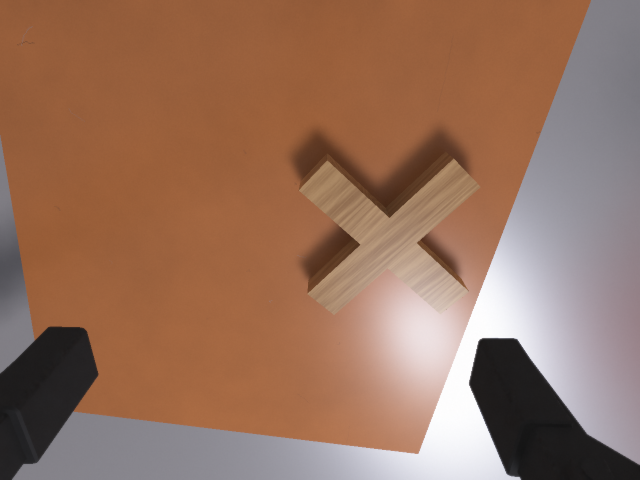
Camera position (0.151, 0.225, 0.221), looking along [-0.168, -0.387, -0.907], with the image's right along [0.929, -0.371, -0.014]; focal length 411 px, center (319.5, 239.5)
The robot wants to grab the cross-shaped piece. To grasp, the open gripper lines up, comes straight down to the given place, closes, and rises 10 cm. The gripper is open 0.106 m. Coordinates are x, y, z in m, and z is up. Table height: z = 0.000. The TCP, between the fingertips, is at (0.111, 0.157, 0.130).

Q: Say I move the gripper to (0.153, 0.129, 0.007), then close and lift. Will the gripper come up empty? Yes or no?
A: No
